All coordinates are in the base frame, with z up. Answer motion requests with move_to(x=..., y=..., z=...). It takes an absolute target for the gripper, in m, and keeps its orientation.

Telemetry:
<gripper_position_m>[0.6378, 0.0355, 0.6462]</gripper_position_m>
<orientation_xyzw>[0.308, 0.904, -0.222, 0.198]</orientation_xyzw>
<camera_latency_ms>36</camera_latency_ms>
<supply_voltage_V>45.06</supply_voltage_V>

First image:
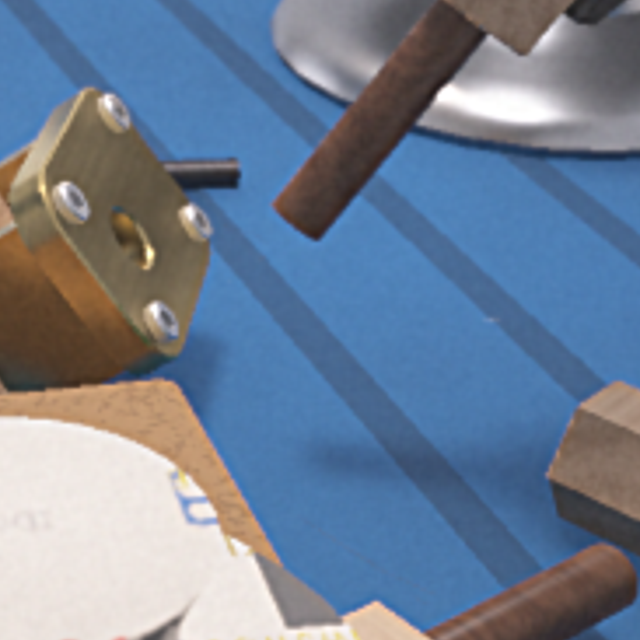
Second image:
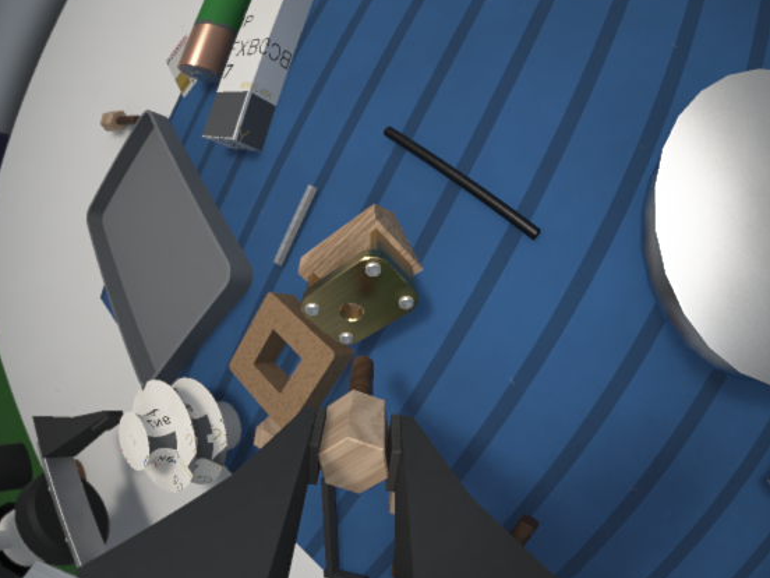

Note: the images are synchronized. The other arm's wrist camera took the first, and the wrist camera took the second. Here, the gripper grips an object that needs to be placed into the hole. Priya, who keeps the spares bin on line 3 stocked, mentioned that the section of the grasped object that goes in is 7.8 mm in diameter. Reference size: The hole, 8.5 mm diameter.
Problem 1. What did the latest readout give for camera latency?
36 ms

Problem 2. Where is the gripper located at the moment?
[0.6378, 0.0355, 0.6462]
